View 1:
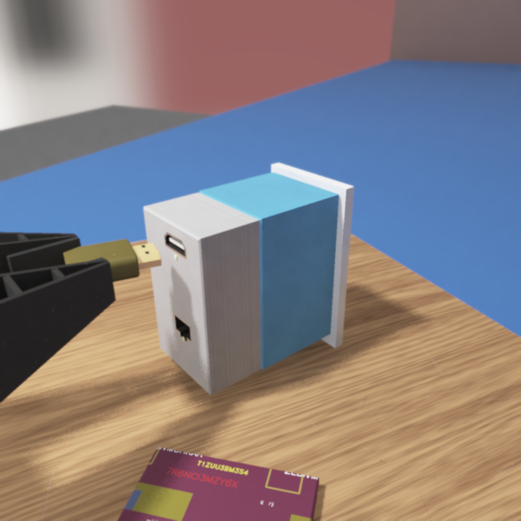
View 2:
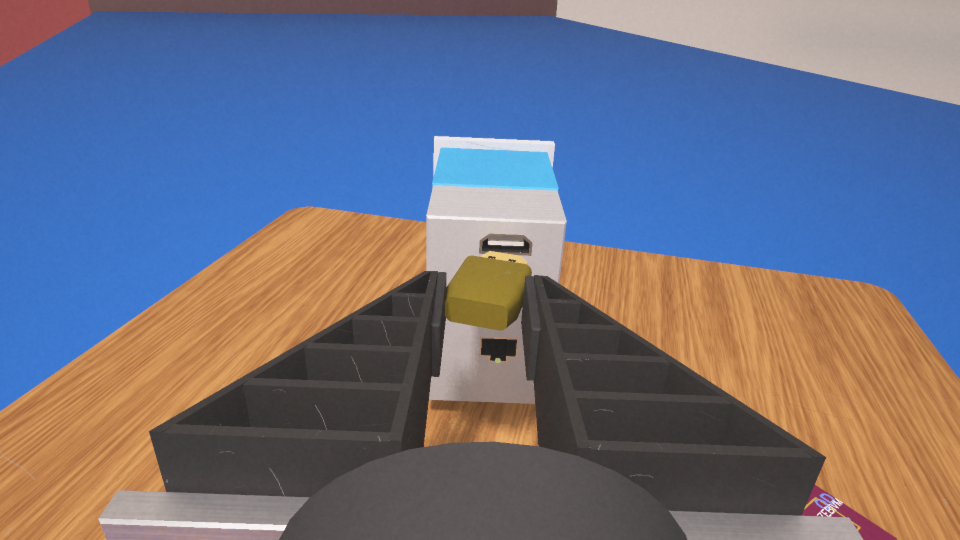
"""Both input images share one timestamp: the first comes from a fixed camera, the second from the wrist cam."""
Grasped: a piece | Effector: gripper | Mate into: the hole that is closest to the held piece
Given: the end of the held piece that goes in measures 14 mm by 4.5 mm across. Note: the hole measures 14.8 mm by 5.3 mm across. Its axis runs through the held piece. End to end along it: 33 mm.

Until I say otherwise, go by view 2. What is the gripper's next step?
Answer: Swing the piece's tail end 14 deg right and 2 deg to the far side, pivoting on its tip. Move the piece 0.0006 m right and 0.0013 m to the near side. Then guide it straight in.

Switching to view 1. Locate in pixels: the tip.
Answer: (156, 252)

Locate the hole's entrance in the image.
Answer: (174, 244)

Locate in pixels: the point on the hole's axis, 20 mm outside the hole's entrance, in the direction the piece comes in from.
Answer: (127, 259)

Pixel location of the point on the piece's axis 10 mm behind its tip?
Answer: (130, 257)

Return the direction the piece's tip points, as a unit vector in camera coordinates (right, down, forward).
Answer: [0.91, -0.19, 0.37]

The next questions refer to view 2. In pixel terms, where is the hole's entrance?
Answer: (505, 244)

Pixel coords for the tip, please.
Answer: (504, 259)

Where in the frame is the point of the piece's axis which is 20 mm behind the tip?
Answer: (488, 290)

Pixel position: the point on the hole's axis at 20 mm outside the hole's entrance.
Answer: (507, 274)

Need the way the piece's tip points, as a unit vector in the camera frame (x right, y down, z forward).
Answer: [0.26, -0.43, 0.86]

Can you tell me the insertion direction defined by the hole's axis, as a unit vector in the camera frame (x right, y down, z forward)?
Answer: [0.01, -0.47, 0.88]

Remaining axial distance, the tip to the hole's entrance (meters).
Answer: 0.0078 m

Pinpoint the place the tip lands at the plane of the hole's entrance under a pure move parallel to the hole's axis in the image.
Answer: (504, 248)

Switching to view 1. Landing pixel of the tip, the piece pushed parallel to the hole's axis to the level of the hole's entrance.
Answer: (174, 247)

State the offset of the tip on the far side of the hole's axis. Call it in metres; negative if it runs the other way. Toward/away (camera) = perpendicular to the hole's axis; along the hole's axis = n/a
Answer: 0.0010

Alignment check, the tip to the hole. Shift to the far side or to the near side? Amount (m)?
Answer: 0.0010 m to the near side
